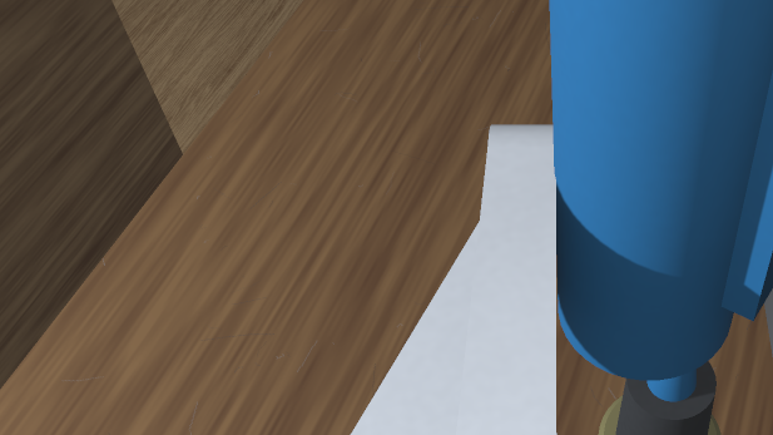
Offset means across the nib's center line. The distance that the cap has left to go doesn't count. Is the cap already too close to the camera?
Yes

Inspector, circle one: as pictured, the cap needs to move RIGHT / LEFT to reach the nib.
Right

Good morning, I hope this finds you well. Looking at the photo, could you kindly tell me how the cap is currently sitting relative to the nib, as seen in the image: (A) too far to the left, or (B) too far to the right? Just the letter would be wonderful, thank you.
A

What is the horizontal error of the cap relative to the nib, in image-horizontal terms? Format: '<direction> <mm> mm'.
left 3.4 mm
